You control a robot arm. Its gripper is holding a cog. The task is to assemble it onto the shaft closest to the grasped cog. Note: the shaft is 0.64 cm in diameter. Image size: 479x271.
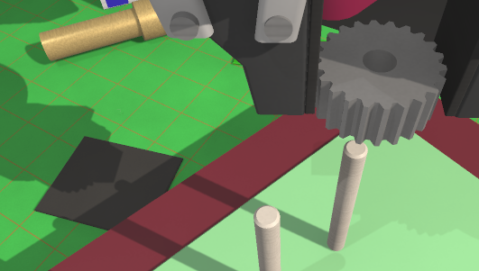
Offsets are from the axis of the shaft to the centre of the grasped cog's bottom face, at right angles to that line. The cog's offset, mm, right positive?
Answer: 1.0 mm
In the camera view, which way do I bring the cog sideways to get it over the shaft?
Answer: To the left
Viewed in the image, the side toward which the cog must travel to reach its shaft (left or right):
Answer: Left
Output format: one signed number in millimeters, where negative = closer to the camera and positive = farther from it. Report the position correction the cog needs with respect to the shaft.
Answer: 3.3
